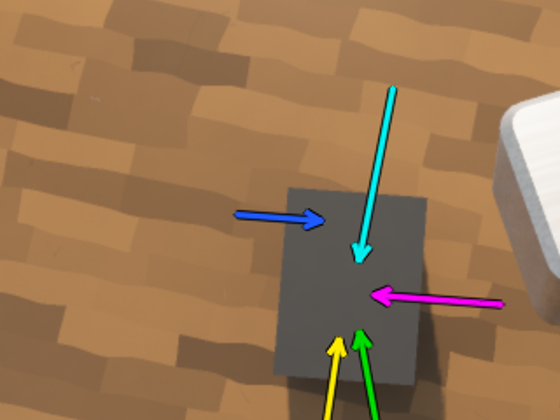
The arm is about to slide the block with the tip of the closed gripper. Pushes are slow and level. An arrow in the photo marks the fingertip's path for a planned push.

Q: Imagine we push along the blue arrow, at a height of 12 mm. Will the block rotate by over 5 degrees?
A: Yes.
